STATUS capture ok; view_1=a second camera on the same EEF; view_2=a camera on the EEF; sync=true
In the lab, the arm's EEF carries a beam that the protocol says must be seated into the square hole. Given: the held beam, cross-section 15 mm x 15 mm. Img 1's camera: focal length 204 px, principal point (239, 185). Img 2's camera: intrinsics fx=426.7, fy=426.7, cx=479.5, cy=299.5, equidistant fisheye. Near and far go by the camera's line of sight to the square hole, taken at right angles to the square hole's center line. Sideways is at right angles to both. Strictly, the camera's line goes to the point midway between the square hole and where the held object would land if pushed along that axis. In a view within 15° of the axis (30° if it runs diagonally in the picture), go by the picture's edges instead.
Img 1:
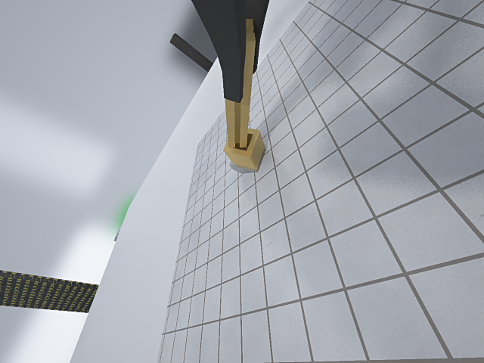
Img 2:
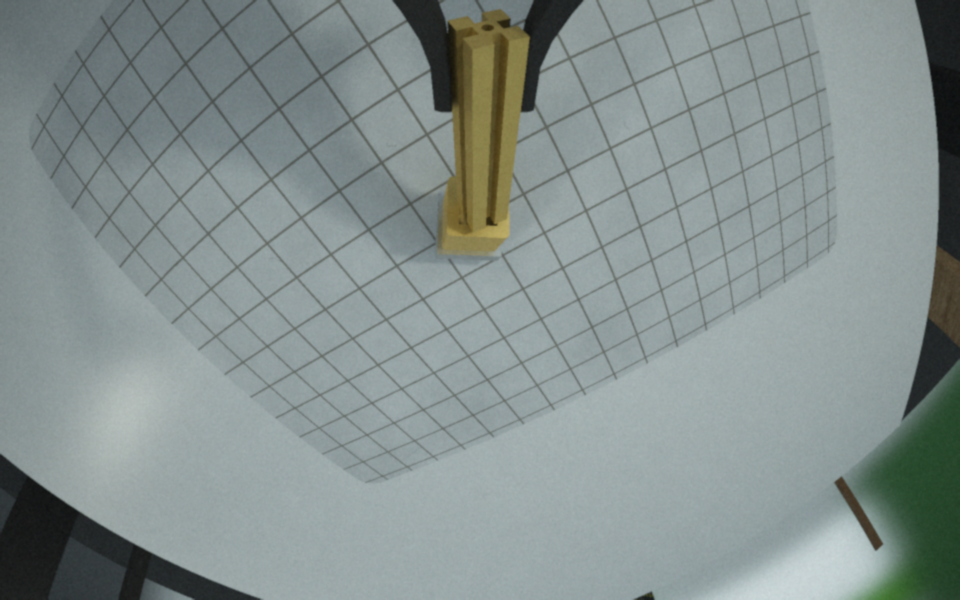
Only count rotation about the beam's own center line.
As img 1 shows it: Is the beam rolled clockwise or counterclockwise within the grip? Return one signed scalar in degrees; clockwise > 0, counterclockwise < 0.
-25
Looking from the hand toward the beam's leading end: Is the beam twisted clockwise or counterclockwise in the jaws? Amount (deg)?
25° counterclockwise
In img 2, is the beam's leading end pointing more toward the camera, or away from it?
away
